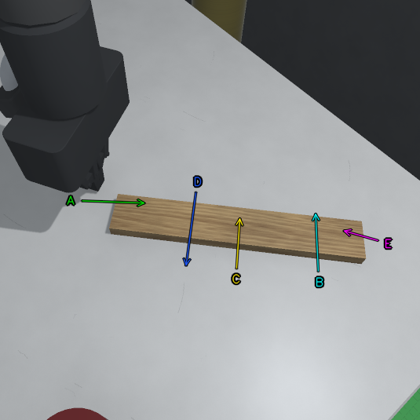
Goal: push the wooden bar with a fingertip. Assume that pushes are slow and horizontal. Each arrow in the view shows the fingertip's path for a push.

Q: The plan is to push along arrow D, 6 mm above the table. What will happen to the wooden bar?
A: It slides, and turns counterclockwise by about 35° (seen from above).
